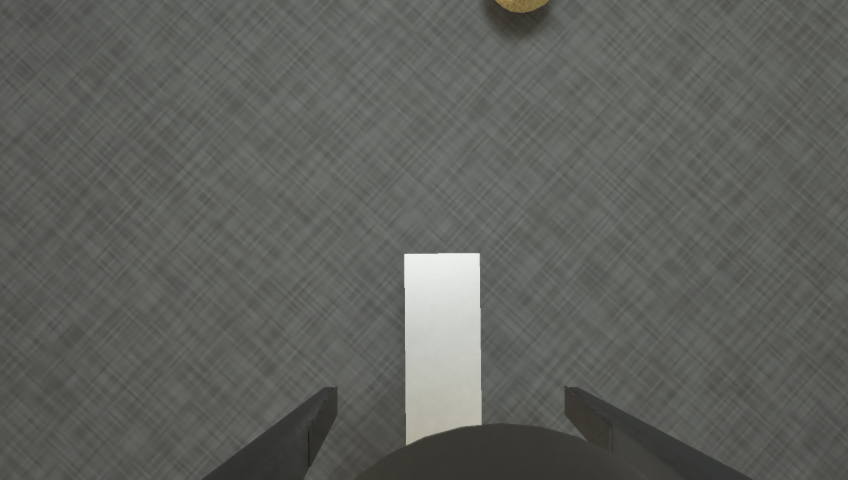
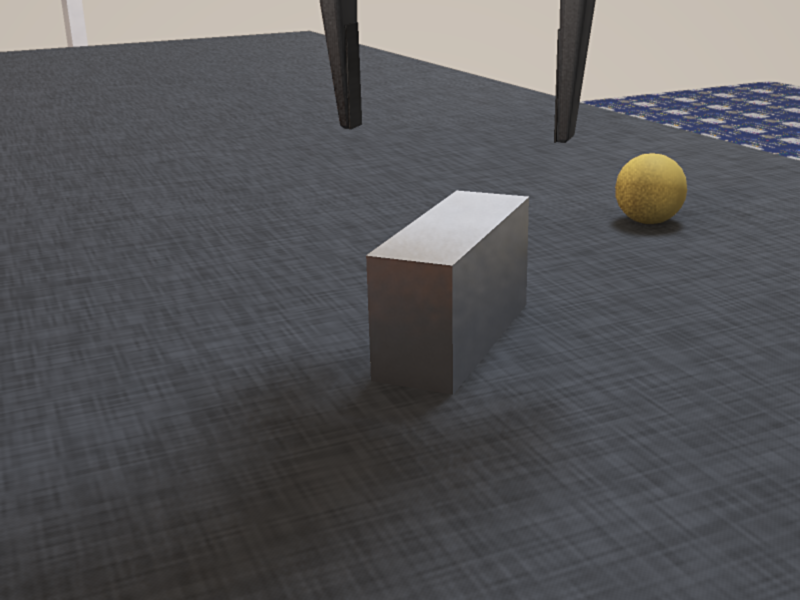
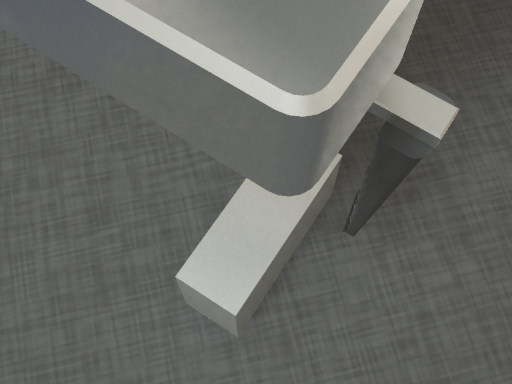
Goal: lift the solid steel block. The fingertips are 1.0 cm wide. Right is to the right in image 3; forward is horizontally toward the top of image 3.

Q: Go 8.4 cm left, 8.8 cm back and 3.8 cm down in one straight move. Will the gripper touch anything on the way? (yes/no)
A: no
